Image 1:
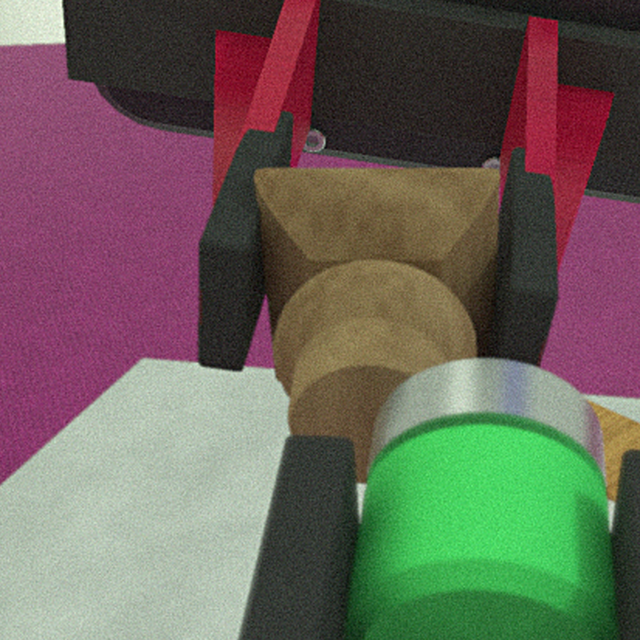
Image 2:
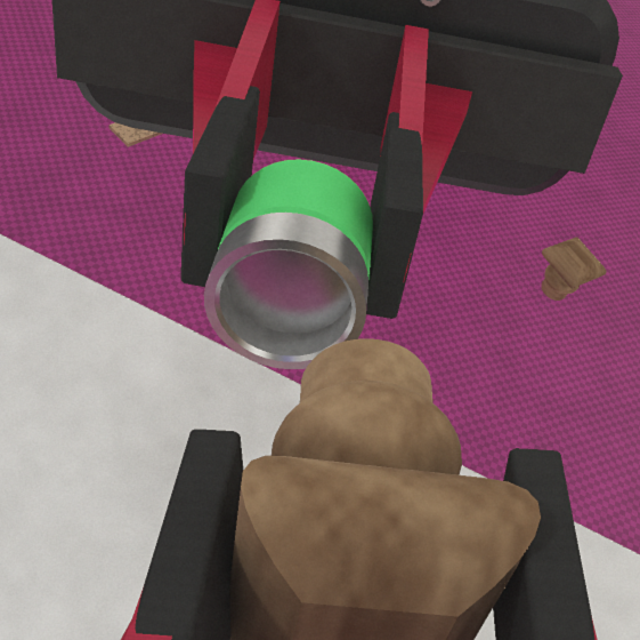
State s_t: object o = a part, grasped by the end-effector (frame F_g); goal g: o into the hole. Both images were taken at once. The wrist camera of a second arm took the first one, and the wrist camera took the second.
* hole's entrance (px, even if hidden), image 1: [487, 443]
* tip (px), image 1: [369, 427]
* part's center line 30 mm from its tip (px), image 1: [381, 272]
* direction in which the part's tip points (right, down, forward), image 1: [0.01, 0.54, -0.84]
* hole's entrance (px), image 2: [284, 308]
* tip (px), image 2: [366, 382]
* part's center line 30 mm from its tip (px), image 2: [366, 587]
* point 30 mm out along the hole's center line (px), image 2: [249, 476]
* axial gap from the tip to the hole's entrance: 6.5 mm
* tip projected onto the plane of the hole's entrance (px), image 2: [368, 351]
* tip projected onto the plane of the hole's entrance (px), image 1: [362, 473]
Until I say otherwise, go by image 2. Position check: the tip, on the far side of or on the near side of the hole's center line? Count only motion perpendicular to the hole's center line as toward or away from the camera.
far side
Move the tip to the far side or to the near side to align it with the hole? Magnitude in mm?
near side, 5.7 mm
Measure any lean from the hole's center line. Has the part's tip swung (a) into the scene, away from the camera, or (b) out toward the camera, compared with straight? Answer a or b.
b
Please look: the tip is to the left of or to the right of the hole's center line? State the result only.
right
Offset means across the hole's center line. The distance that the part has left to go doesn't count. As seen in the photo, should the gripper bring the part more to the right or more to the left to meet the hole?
It should bring it more to the left.
